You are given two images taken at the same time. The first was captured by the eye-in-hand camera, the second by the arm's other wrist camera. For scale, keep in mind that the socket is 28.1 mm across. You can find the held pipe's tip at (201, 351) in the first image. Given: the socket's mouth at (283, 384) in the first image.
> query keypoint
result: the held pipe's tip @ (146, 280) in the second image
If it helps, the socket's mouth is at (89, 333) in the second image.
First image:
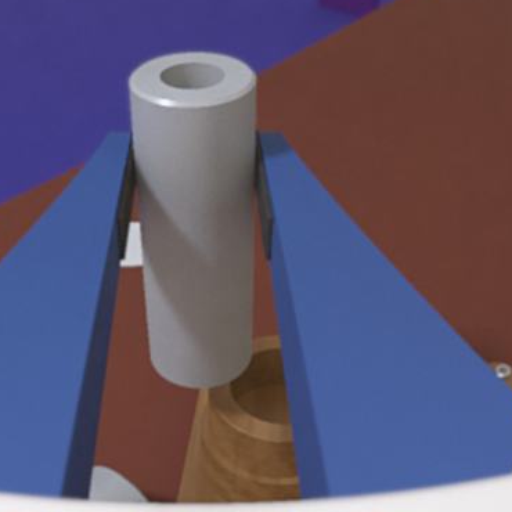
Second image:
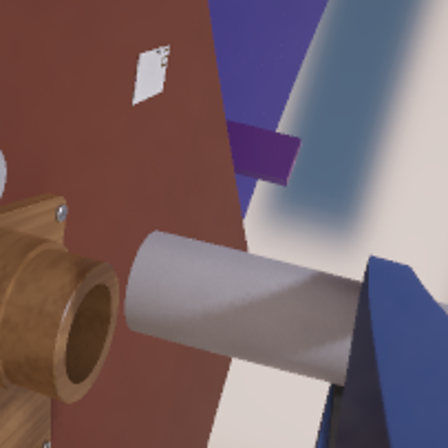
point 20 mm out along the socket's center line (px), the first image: (289, 331)
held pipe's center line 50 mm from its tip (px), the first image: (195, 185)
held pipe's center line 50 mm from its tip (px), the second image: (347, 332)
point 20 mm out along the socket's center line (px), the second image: (156, 354)
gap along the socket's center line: 0.0158 m
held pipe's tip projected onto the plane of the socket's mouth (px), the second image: (89, 264)
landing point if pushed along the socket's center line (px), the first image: (200, 392)
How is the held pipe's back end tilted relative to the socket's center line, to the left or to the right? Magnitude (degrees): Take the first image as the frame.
left, 1.5 degrees
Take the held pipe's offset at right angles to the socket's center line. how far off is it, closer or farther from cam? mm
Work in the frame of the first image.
closer, 4.2 mm
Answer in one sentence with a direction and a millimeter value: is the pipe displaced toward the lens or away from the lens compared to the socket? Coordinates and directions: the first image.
It is displaced 4.2 mm toward the lens.
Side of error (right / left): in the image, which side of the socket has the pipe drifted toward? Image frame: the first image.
Left
